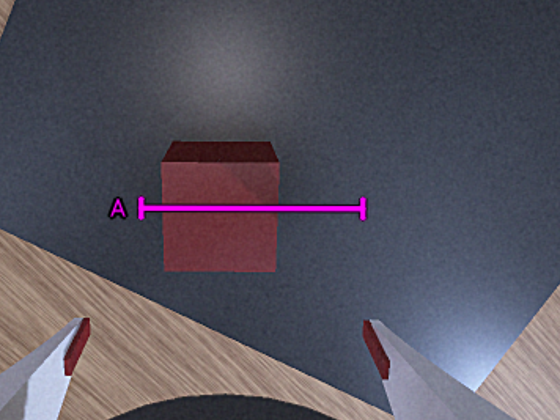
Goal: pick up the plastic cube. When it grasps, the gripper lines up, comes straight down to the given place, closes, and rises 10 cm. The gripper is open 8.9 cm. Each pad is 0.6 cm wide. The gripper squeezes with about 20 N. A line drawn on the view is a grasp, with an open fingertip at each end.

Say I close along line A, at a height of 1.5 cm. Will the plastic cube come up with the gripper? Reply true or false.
true
